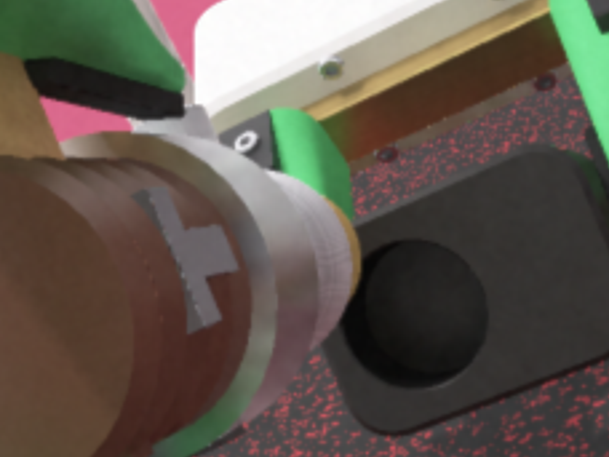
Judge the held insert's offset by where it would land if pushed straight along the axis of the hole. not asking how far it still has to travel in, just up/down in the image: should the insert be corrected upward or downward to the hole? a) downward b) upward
a

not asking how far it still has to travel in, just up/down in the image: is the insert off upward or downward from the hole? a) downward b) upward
b

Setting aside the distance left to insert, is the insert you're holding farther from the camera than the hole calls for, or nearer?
Farther

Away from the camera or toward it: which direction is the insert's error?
Away from the camera.
